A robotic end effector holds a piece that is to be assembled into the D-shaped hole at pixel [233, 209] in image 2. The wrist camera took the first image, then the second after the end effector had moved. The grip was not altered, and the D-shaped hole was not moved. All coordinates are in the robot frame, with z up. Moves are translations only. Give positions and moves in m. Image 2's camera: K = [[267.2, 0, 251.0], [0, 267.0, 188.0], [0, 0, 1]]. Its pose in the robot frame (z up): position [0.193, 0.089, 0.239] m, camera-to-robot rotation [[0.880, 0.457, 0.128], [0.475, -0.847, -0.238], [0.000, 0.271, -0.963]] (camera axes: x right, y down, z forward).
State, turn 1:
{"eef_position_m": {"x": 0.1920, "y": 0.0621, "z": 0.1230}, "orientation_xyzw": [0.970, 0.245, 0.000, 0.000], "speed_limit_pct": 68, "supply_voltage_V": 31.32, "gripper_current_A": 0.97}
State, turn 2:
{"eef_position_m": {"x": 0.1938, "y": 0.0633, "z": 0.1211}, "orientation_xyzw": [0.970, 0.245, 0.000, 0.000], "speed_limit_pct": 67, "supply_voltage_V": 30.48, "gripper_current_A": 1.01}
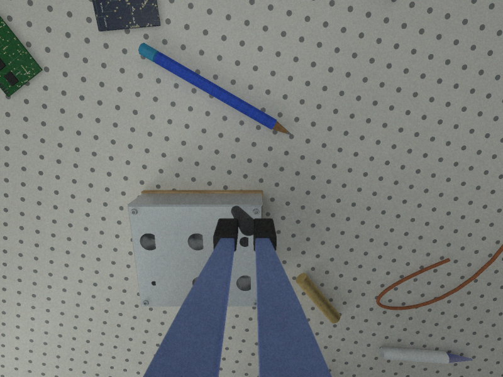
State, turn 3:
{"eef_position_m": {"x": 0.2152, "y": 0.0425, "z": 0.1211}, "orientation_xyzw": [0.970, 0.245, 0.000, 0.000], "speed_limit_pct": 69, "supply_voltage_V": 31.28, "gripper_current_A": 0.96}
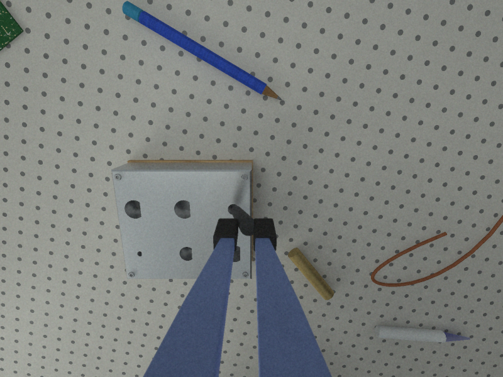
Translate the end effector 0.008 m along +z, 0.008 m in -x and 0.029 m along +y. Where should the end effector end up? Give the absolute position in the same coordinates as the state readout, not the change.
{"x": 0.2072, "y": 0.0715, "z": 0.1291}
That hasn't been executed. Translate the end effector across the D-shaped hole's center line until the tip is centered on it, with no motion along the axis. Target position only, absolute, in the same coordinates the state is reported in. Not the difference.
{"x": 0.2141, "y": 0.0383, "z": 0.1211}
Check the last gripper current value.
0.96 A
